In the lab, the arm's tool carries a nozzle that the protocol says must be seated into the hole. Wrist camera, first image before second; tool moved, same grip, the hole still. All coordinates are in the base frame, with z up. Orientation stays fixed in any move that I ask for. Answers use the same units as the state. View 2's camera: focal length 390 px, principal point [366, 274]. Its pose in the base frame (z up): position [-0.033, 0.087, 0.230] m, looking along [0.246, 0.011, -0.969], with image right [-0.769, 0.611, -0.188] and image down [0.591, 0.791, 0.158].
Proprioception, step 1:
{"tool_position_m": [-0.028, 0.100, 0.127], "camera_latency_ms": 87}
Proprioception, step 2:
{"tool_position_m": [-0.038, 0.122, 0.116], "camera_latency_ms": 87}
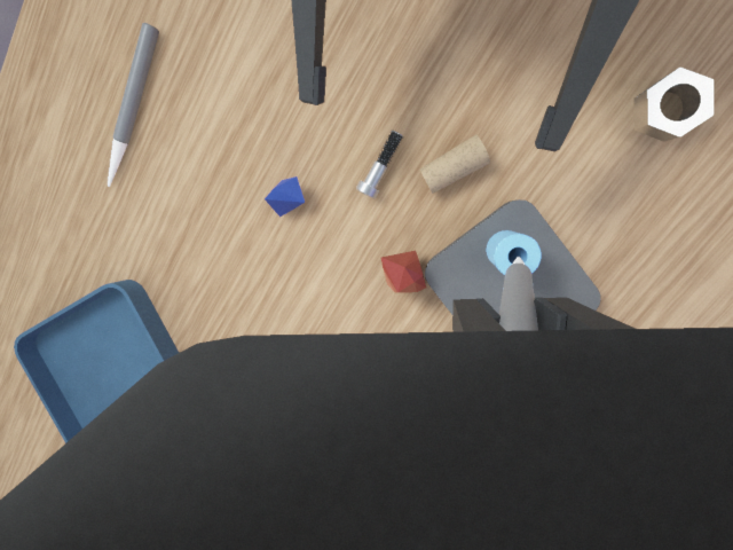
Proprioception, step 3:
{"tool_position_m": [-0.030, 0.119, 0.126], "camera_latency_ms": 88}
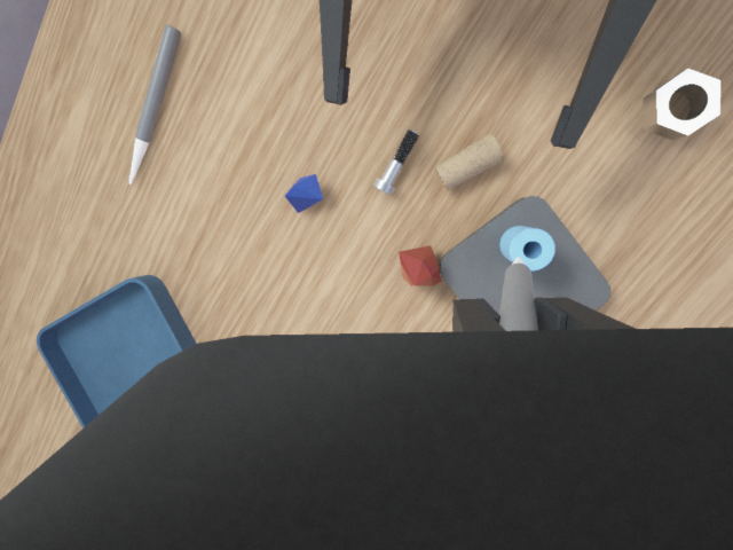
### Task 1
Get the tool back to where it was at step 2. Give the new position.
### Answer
[-0.038, 0.122, 0.116]
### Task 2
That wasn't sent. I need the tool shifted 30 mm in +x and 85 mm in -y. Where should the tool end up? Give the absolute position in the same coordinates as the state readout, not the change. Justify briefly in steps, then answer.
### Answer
Now at [-0.030, 0.119, 0.126]
Move by [0.030, -0.085, 0.000]
x: -0.030 + 0.030 = 0.000
y: 0.119 - 0.085 = 0.034
z: 0.126 + 0.000 = 0.126
Answer: [0.000, 0.034, 0.126]
